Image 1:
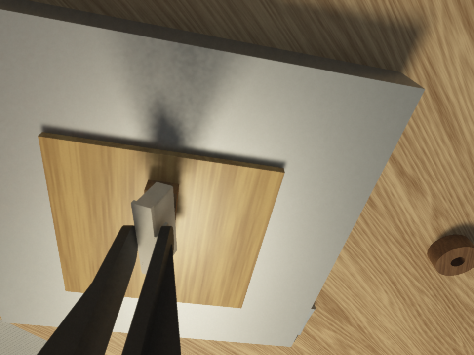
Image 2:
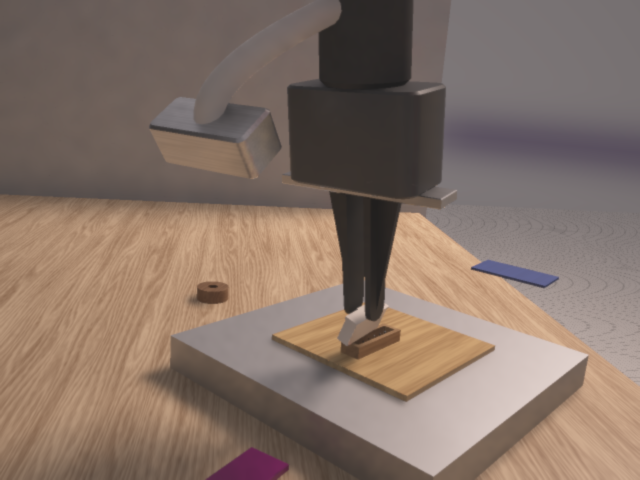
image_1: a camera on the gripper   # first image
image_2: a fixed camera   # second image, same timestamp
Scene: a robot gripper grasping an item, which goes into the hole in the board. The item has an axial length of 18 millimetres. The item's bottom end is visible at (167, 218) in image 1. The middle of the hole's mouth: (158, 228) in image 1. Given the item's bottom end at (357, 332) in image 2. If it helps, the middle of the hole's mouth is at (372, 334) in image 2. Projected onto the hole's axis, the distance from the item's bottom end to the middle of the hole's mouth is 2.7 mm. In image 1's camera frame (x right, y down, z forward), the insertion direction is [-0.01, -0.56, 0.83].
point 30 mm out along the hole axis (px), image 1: (144, 279)
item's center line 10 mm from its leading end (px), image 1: (155, 231)
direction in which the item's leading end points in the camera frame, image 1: [0.33, -0.50, 0.80]
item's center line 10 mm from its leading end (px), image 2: (363, 320)
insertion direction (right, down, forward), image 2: [-0.07, 0.97, 0.25]
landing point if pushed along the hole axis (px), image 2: (357, 336)
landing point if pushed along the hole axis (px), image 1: (168, 214)
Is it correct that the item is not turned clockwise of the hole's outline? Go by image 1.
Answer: Yes
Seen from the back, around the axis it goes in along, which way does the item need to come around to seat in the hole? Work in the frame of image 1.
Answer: Clockwise
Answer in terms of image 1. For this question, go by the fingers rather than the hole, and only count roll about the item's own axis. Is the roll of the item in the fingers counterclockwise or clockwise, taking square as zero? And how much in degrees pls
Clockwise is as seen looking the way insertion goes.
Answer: 0°
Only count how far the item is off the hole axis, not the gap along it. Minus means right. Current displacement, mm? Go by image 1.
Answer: -2.9 mm
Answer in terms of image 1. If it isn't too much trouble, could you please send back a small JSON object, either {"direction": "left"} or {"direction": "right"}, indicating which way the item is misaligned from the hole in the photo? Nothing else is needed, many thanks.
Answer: {"direction": "right"}
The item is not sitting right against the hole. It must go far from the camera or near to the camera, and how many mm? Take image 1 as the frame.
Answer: Far from the camera, by 10.4 mm.
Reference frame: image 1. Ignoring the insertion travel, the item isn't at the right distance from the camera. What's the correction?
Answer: Move it farther from the camera.
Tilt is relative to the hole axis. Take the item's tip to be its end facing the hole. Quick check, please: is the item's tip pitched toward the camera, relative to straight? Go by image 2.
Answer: No
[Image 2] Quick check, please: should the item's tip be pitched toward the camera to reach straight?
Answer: Yes
